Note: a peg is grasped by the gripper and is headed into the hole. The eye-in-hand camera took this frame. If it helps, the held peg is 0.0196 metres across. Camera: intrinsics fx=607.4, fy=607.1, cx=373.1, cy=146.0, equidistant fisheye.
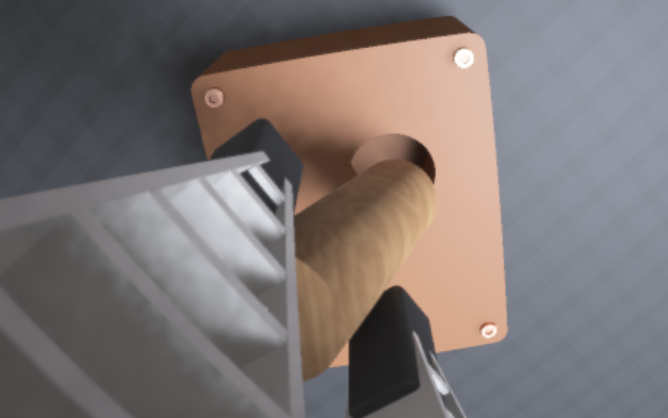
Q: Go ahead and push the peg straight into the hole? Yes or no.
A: No. Tilt the peg's back end 16° right and 13° to the far side, pivoting on its tip. Shift the peg 3.3 mm to the near side. Then slide it straight in.
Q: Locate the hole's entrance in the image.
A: (392, 175)
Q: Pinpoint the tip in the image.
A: (395, 200)
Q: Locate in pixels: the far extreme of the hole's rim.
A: (398, 213)
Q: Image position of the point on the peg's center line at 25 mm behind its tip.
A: (364, 230)
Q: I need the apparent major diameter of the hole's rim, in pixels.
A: 87
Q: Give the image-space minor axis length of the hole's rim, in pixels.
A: 80
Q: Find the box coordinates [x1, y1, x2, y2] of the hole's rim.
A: [348, 133, 435, 214]
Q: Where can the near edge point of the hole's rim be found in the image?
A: (385, 134)
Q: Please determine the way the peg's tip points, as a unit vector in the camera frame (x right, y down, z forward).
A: [0.27, -0.15, 0.95]
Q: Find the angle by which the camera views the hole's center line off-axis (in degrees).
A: 22
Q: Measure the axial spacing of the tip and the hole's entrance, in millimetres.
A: 7.7
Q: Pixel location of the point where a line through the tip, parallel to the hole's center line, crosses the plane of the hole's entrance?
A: (393, 187)
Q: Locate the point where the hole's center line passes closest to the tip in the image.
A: (394, 187)
